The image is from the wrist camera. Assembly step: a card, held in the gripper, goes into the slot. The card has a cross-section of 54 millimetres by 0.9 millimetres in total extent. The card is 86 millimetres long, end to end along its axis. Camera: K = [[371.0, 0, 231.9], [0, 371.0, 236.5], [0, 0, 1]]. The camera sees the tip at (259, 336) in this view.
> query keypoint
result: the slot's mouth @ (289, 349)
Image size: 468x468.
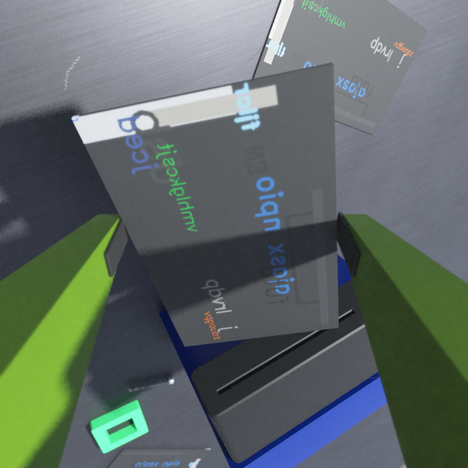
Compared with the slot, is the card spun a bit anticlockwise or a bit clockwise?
clockwise

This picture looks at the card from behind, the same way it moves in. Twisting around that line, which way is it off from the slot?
Clockwise.

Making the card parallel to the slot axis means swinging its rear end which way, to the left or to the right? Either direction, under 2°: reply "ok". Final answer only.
ok

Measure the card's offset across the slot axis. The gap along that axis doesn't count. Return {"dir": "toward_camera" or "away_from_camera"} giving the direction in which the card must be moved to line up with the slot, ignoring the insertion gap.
{"dir": "toward_camera"}

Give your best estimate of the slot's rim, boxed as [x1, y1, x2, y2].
[220, 311, 352, 392]

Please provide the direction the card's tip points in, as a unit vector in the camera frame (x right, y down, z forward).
[0.19, 0.75, 0.64]

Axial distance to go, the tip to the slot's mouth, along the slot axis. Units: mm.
1.6 mm

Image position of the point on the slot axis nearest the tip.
(288, 347)

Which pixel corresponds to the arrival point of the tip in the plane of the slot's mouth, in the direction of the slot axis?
(260, 339)
